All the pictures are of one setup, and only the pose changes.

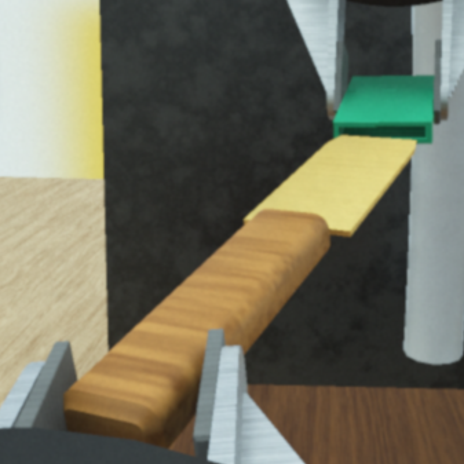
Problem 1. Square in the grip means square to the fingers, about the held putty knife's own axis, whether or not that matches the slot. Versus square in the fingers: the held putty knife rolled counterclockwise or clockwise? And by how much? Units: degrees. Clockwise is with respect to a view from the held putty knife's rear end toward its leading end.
0°

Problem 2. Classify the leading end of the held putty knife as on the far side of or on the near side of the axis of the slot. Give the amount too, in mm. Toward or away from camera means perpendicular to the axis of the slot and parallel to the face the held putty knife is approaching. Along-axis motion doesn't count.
Near side, 6.9 mm

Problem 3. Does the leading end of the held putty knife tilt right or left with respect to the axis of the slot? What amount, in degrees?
Right, 12°

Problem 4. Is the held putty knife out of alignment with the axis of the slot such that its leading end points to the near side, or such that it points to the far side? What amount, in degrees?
Near side, 4°

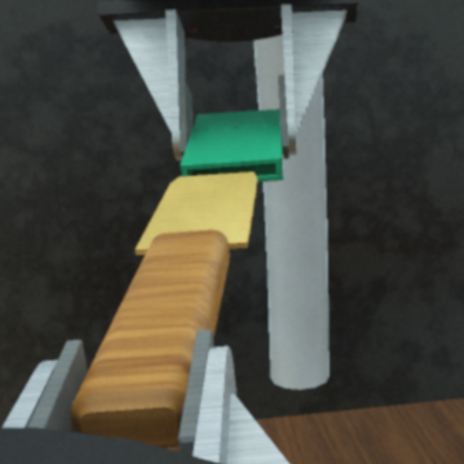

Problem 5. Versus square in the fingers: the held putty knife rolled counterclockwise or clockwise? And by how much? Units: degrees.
0°

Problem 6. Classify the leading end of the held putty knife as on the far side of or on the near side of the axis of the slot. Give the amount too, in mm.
Near side, 2.1 mm

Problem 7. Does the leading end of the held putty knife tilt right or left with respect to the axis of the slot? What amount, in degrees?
Right, 2°

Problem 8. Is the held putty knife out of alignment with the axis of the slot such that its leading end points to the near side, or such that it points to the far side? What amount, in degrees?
Far side, 4°
